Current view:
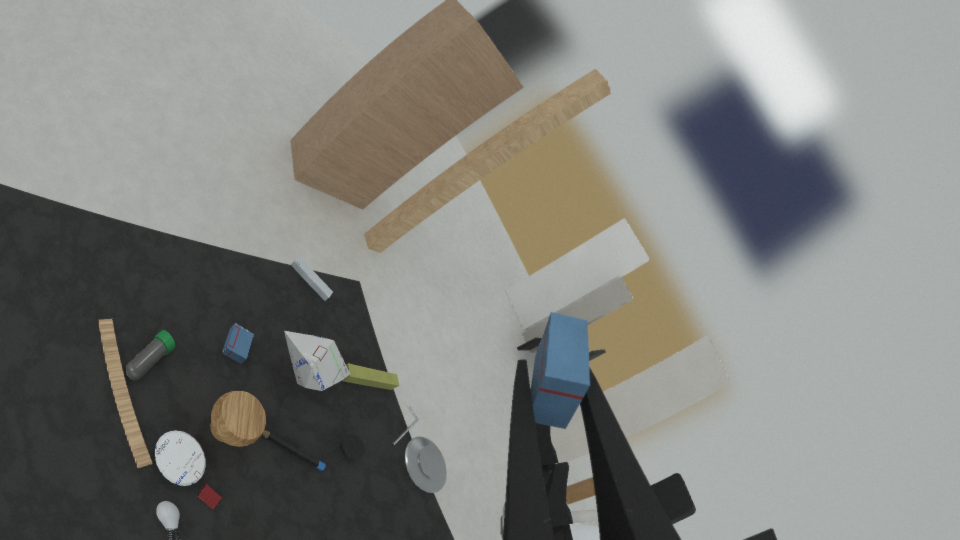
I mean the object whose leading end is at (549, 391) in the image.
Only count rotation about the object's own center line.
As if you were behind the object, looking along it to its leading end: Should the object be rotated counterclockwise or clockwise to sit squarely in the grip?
counterclockwise
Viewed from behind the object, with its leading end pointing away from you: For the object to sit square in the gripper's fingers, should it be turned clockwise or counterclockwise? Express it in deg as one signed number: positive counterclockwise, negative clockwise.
12
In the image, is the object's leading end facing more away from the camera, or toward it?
away
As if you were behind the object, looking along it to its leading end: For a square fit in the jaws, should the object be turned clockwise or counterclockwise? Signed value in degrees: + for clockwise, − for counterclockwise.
-12
